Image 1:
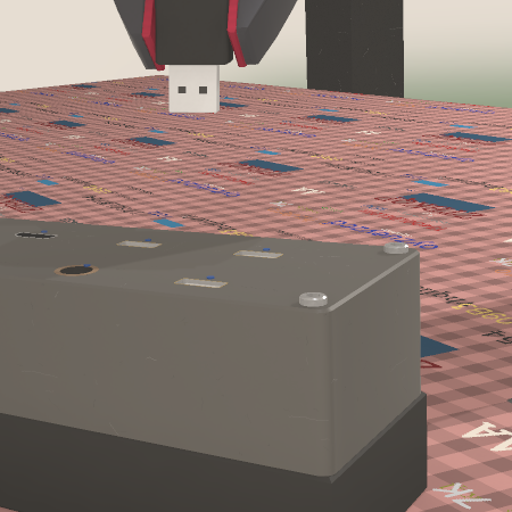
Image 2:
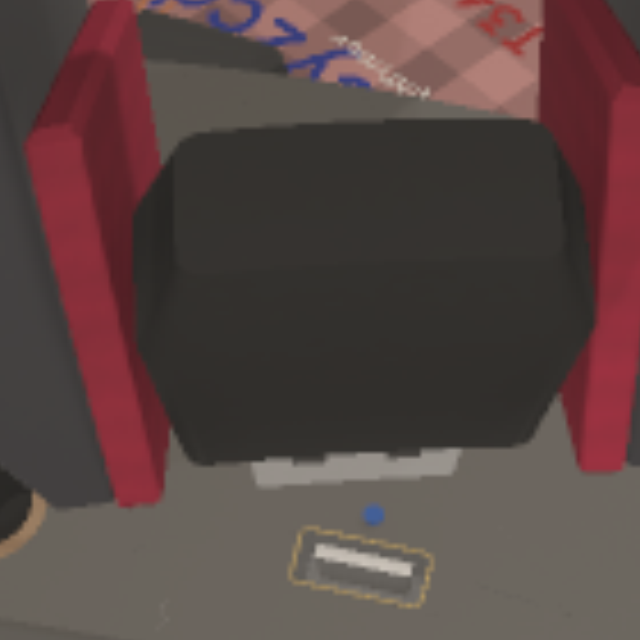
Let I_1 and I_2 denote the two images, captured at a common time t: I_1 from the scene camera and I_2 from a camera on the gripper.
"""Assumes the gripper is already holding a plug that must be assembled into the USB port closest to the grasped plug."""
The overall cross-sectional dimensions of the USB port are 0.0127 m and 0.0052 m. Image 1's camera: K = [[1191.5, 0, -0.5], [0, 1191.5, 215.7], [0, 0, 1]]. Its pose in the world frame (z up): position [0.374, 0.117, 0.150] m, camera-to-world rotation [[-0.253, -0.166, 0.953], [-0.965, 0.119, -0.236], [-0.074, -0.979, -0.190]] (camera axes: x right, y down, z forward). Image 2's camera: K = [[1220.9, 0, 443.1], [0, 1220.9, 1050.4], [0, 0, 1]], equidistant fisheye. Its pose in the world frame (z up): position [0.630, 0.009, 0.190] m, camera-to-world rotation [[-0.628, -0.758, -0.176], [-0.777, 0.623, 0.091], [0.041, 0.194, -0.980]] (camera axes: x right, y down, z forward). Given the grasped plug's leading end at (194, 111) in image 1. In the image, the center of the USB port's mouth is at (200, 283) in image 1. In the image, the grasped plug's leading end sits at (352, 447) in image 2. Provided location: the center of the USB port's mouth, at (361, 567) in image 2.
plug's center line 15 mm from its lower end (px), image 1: (194, 51)
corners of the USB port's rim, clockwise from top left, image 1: (174, 283), (183, 278), (227, 283), (218, 287)
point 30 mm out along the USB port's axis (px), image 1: (195, 168)
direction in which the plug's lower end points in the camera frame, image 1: [0.04, 0.98, 0.22]
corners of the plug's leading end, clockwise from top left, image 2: (253, 421), (448, 408), (453, 476), (256, 488)
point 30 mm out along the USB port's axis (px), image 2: (350, 487)
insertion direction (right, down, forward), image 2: [-0.04, -0.19, 0.98]
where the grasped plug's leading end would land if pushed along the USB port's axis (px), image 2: (367, 580)
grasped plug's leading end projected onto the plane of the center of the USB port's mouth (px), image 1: (201, 284)
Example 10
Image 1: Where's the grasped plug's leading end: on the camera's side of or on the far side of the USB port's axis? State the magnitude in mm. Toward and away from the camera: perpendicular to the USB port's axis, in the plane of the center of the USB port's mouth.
1.5 mm to the camera's side
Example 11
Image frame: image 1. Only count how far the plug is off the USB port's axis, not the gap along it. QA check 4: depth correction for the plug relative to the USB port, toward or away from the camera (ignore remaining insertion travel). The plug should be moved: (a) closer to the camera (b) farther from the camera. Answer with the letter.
b
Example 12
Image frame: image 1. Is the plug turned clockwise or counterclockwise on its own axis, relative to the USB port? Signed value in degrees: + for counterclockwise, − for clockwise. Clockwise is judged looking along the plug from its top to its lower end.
17
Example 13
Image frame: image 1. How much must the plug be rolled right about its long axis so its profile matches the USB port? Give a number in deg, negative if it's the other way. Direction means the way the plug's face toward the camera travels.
-17
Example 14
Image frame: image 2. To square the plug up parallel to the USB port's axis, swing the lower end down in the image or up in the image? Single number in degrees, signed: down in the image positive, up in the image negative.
1
